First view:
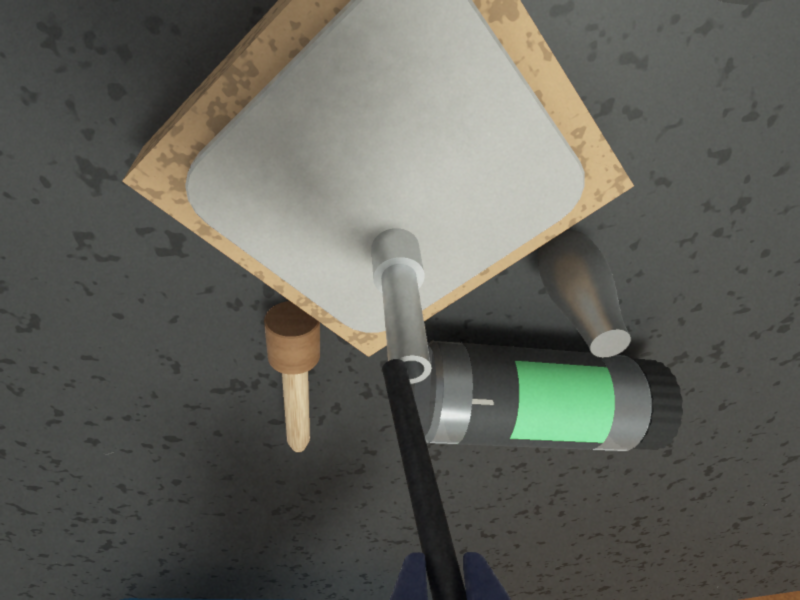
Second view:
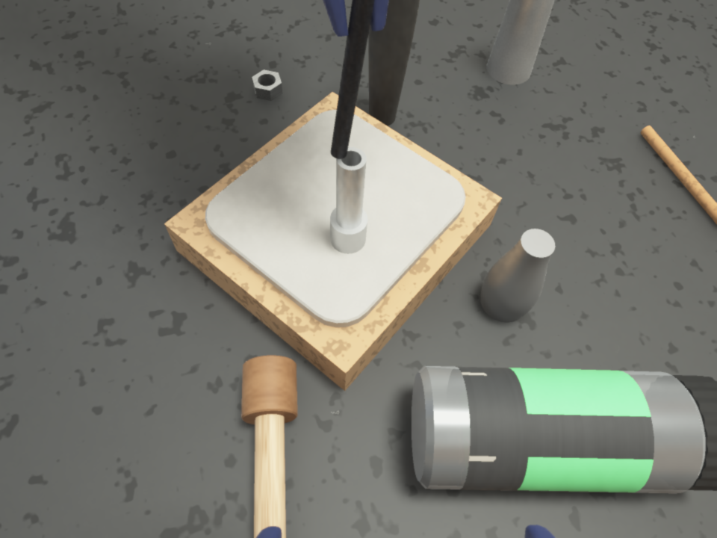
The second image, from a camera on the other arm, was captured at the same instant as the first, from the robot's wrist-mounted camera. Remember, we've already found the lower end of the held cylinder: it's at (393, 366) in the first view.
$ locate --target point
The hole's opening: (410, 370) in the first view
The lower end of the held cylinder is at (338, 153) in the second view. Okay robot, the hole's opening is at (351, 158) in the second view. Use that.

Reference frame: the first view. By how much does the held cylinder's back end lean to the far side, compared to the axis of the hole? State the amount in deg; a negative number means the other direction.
0

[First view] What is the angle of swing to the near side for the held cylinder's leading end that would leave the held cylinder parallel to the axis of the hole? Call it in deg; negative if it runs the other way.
0

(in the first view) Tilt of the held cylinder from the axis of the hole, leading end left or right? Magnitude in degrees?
6 deg left

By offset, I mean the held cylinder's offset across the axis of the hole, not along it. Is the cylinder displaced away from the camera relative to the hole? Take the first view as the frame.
No

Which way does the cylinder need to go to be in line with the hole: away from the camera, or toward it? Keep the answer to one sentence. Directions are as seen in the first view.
It needs to go away from the camera.

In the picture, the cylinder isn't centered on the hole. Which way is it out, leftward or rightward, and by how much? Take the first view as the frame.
Leftward, 3.3 mm

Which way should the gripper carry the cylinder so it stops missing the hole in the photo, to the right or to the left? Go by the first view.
It should carry it to the right.
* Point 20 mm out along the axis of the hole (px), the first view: (420, 453)
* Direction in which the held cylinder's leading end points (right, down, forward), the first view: [-0.19, -0.65, 0.74]
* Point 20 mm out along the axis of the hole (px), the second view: (353, 106)
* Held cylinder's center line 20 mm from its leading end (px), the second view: (347, 100)
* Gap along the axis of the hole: 0.4 mm
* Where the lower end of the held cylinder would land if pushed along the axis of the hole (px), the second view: (338, 154)
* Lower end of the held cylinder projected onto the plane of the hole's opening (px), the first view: (393, 364)
